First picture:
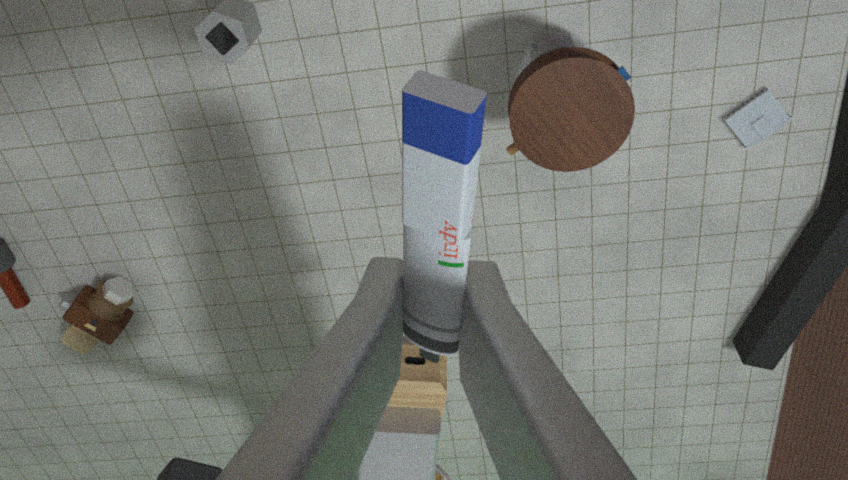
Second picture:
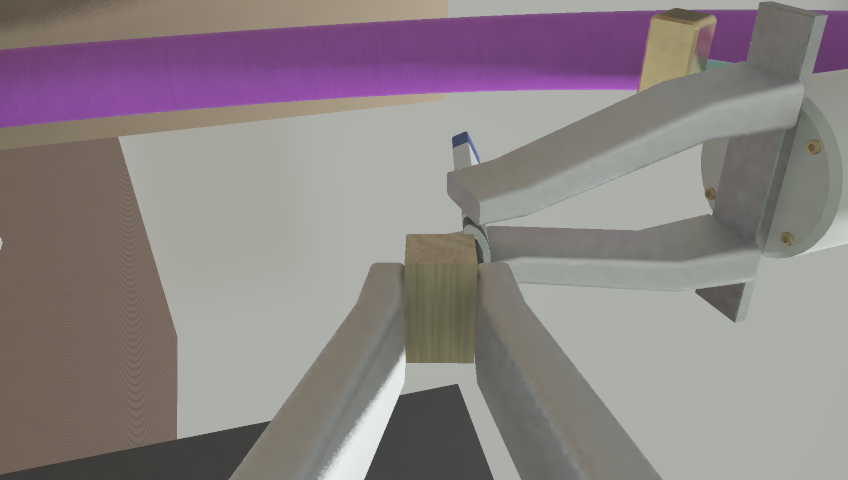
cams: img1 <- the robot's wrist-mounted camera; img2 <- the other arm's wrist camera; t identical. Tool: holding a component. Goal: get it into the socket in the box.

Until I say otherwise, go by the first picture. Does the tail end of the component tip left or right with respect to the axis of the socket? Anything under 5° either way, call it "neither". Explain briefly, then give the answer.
Tip at (429, 357)
50 mm back along its center line: (436, 226)
If it were straight, that would be at (445, 227)
The difference has a component of 8.8 px left
At about 5.01 px/mm, that's 8.8 / 5.01 = 1.8 mm
Its tail end leans asin(1.8 / 50) = 2° that way, so its tip points right
Final answer: neither
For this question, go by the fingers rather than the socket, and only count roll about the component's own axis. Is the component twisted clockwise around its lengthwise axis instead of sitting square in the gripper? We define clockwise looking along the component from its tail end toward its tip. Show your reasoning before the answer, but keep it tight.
Across its tip, its midline runs from (419, 353) to (438, 361)
Square in the fingers, that would run from (418, 356) to (439, 357)
So it's rolled about 25° clockwise
Final answer: Yes
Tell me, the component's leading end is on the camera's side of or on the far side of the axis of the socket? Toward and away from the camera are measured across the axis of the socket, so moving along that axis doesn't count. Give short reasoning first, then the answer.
The first picture: tip at (429, 357), socket at (415, 360)
The second picture: tip at (478, 260), socket at (437, 293)
Let g be the gap along the axis, d the offset away from the first picture's camera, and s the offset to the right in the first picture
s ≈ 3.7 mm
In the first picture it looks 1.2 mm out along the axis: 0.51 g + 0.86 d - 0.01 s = 1.2
In the second picture it looks 12.0 mm across the axis (right is positive): -1.0 d + 0.05 s = 12.0
Solving: g = 22.3 mm, d = -11.8 mm
Final answer: Camera's side
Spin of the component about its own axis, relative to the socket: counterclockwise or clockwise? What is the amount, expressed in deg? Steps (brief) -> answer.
Across its tip, its midline runs from (419, 353) to (438, 361)
Matched to the socket, that would run from (418, 356) to (439, 357)
So it's rolled about 25° clockwise
Final answer: Clockwise, 25°
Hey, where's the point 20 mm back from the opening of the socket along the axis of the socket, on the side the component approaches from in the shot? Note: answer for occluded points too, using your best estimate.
(418, 322)
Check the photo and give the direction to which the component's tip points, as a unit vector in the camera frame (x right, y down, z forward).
[-0.02, 0.65, 0.76]
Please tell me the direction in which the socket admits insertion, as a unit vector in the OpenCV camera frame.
[-0.06, 0.65, 0.76]
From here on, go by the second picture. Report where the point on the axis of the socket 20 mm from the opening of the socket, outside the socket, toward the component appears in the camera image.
(436, 255)
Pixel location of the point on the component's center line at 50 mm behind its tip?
(470, 185)
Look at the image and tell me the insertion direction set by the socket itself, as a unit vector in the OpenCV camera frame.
[-0.01, 0.46, -0.89]
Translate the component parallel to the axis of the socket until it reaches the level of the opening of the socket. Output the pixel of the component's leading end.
(484, 303)
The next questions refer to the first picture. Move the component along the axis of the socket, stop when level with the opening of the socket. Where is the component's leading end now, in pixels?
(423, 399)
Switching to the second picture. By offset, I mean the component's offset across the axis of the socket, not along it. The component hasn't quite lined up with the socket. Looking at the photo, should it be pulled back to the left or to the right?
It should be pulled back to the left.
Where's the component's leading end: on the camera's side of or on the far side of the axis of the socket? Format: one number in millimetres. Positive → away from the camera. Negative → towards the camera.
3.9
